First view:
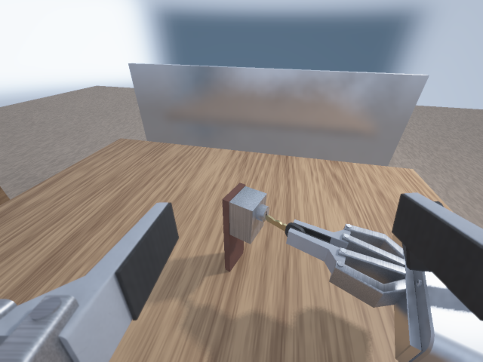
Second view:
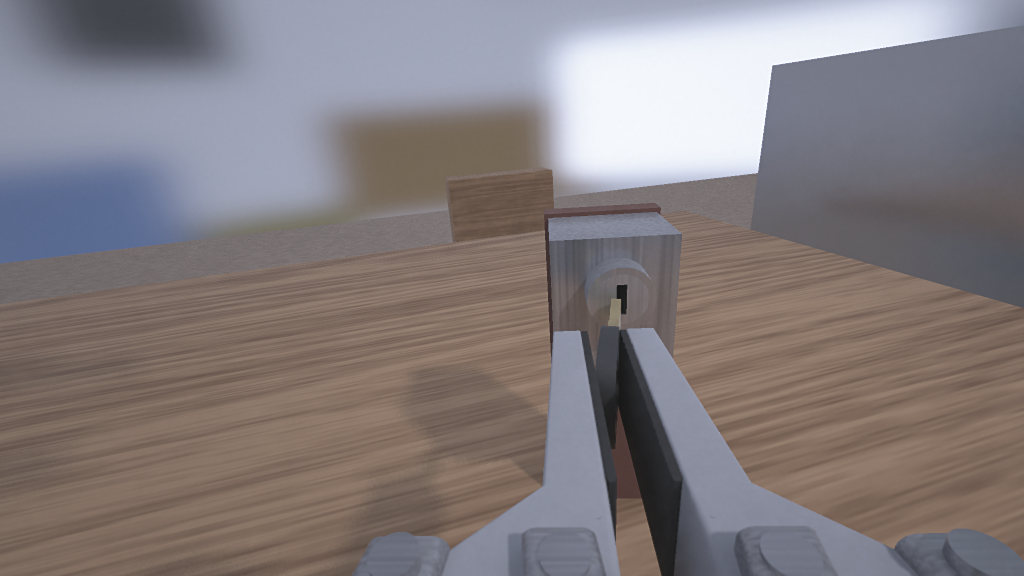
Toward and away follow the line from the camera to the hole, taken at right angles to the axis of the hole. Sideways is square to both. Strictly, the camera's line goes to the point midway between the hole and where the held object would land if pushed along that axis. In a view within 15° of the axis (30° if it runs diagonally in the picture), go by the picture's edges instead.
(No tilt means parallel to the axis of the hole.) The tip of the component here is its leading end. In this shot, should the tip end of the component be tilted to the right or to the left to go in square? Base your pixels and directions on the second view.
It should be tilted to the left.
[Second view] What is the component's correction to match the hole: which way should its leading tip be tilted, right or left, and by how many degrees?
Left, 10 degrees
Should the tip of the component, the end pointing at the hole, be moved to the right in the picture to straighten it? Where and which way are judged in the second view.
No
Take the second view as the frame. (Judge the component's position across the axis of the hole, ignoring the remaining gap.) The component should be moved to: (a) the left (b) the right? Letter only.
b
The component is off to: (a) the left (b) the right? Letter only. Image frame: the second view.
a
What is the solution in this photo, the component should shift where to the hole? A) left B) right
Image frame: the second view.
B
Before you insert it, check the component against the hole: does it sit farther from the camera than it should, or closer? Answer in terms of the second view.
Farther
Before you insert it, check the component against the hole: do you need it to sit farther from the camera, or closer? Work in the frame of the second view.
Closer
